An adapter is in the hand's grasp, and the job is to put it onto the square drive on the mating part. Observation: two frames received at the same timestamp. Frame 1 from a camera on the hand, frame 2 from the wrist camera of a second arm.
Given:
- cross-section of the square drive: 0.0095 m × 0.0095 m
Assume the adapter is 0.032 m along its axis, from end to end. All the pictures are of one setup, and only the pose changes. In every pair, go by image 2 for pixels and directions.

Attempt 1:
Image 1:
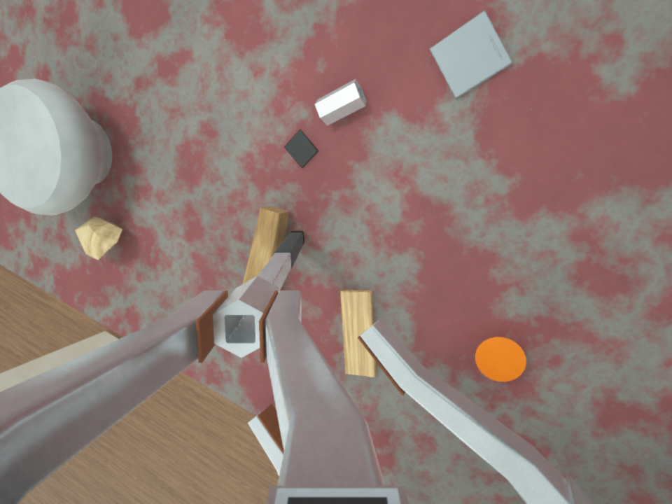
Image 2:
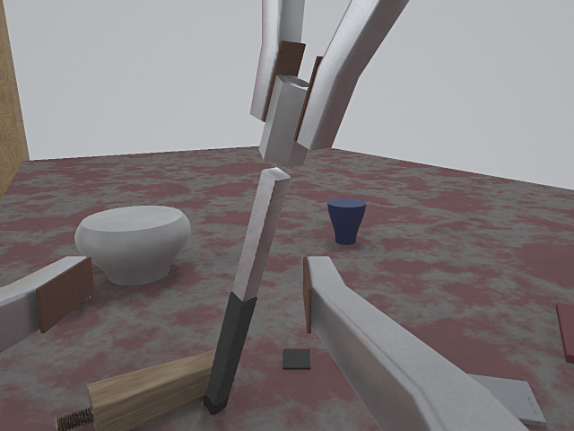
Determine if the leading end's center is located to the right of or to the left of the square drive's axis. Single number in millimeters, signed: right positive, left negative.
0.0
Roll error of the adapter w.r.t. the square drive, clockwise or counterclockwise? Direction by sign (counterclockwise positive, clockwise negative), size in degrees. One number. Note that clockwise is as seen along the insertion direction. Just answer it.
0
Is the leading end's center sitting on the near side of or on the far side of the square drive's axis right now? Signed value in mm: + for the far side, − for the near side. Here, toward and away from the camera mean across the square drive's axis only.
0.0
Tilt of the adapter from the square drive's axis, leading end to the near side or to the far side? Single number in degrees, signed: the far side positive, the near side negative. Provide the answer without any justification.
0
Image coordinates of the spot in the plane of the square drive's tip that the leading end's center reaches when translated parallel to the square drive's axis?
[276, 172]

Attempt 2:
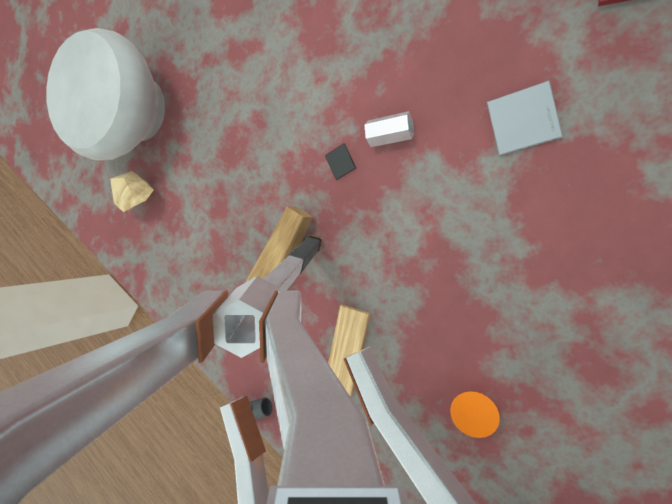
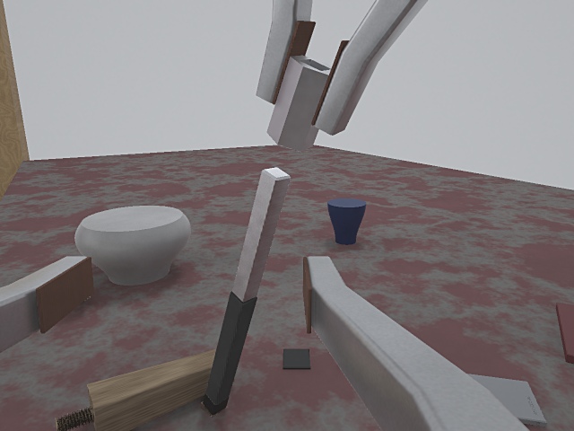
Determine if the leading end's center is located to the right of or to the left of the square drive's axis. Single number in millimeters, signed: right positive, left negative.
+1.7
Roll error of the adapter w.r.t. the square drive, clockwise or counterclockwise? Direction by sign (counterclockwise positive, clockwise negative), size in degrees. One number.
+15
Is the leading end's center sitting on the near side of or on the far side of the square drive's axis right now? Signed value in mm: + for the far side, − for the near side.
+1.7
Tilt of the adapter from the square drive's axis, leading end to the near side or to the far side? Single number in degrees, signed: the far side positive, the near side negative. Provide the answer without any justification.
+3
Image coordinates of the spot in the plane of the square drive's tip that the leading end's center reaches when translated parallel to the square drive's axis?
[280, 171]
